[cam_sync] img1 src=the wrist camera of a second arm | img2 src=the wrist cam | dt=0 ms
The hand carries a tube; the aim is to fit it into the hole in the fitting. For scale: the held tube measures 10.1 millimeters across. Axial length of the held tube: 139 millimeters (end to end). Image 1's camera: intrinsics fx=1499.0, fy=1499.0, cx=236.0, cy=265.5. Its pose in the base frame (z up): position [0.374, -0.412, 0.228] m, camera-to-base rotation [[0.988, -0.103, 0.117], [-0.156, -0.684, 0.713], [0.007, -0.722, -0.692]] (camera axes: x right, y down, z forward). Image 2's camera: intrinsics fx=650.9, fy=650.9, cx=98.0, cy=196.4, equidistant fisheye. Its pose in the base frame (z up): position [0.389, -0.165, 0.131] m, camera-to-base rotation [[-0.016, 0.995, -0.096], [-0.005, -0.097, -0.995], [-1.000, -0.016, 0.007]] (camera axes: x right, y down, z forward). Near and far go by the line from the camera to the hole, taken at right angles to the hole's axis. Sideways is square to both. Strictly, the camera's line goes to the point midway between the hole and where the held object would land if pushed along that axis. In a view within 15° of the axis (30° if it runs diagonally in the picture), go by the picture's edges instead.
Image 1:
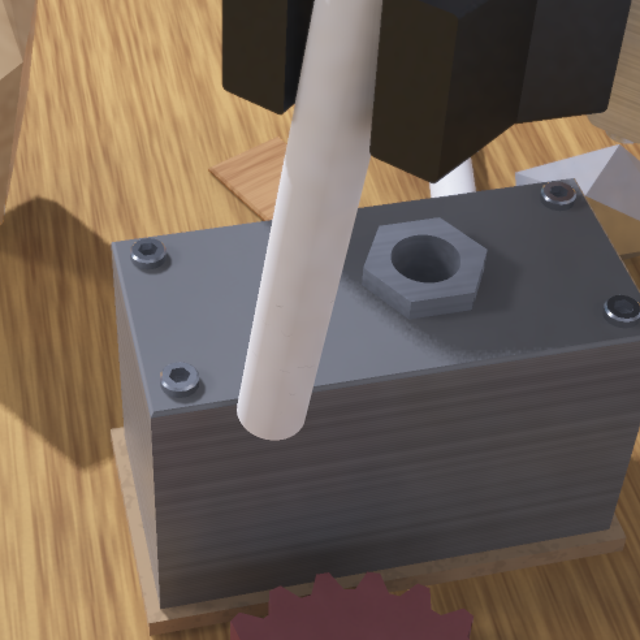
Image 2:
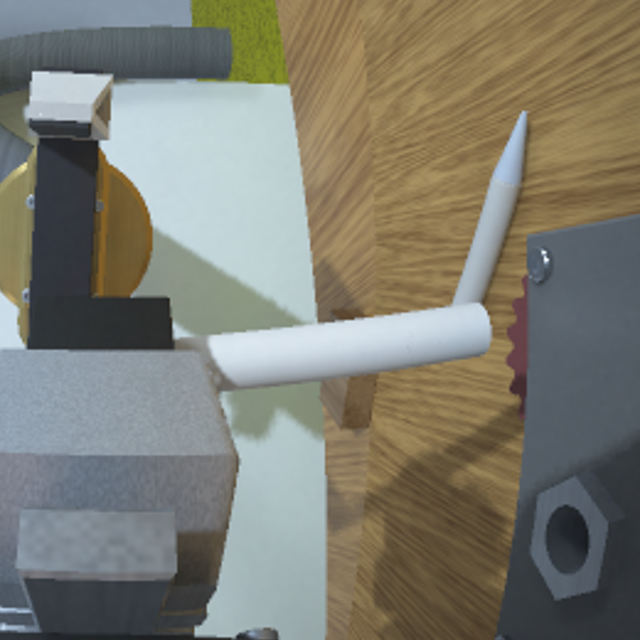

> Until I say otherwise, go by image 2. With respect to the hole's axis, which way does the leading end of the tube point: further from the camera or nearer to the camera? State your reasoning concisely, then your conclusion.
Leading end at [478, 329]
30 mm back along its center line: [329, 351]
If it were straight, that would be at [333, 336]
The difference has a component of 7.2 px further from the camera
At about 2.17 px/mm, that's 7.2 / 2.17 = 3.3 mm
Its back end leans asin(3.3 / 30) = 6° that way, so its leading end points nearer to the camera
So: Nearer

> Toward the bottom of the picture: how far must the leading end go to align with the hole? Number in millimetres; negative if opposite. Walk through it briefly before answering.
Leading end at [478, 329], hole at [566, 540]
Gap along the axis ≈ 1.8 mm
Pushed straight in, it lands at [486, 328]
Its miss has a component of 223.6 px toward the top of the picture
Scale that way ≈ 5.8 px/mm
Offset = 223.6 / 5.8 = 38.6 mm
So: 38.6

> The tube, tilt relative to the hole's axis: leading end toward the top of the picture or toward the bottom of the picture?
Up

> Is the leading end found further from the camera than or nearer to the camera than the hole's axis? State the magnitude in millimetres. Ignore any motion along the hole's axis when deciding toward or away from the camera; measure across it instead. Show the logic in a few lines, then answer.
Image 2: leading end at [478, 329], hole at [566, 540]
Image 1: leading end at [271, 411], hole at [425, 258]
Let g be the gap along the axis, d the offset away from image 2's camera, and s the offset downward in image 2
s ≈ -38.6 mm
In image 2 it looks 8.2 mm out along the axis: 0.78 g + 0.62 d + 0.14 s = 8.2
In image 1 it looks -25.0 mm out along the axis: 0.73 g - 0.55 d + 0.41 s = -25.0
Solving: g = 2.0 mm, d = 19.4 mm
So: 19.4 mm further
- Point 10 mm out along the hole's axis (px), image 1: [431, 212]
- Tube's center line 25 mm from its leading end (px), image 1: [295, 300]
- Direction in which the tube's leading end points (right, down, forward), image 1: [-0.11, 0.67, 0.74]
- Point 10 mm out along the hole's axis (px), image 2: [517, 553]
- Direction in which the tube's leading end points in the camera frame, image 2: [0.99, -0.09, -0.08]
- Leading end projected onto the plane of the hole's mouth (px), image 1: [271, 420]

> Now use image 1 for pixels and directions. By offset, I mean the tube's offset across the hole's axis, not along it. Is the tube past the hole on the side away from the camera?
No

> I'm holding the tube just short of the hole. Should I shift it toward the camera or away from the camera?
I should shift it away from the camera.
